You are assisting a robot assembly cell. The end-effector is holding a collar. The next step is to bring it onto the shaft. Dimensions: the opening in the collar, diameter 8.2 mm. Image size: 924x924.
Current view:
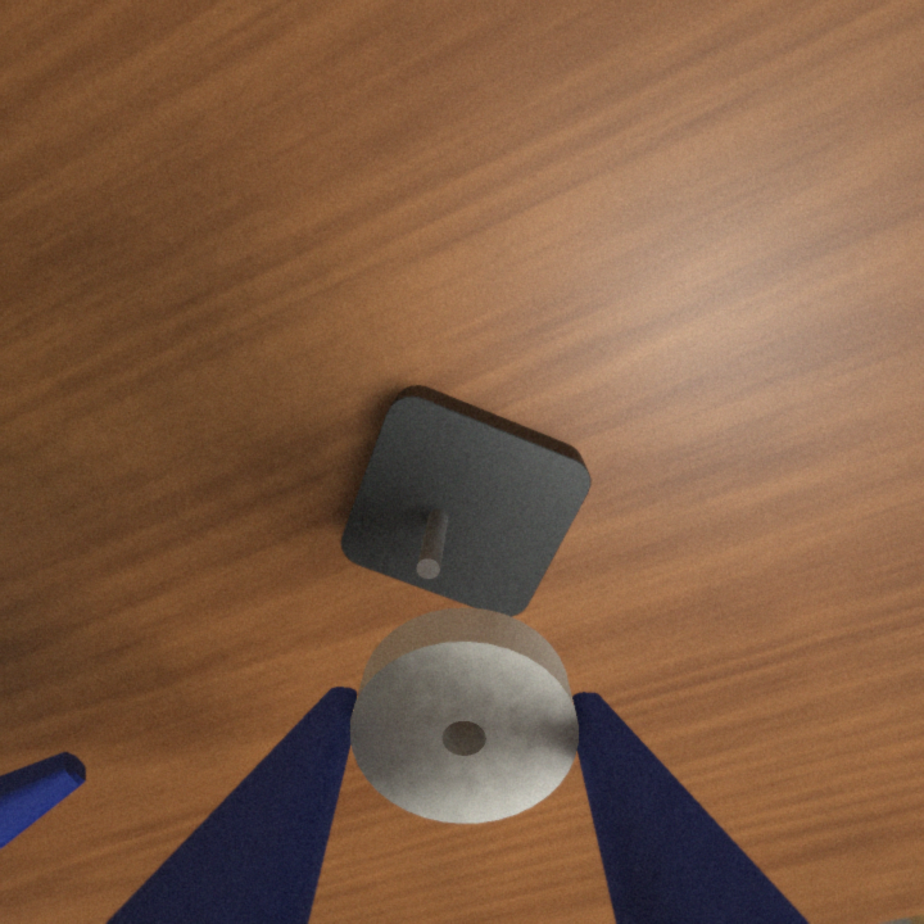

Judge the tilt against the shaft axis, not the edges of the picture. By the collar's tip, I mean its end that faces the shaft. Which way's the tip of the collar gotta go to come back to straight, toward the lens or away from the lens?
Toward
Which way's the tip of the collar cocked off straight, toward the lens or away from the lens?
Away
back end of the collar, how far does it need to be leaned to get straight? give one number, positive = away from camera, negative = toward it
+2°
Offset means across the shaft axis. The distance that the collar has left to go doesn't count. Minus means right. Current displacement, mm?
-12.3 mm
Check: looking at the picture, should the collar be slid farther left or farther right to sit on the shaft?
Farther left
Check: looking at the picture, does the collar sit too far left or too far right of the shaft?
Too far right
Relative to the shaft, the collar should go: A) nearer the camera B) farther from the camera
A
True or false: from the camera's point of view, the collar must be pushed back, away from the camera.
False
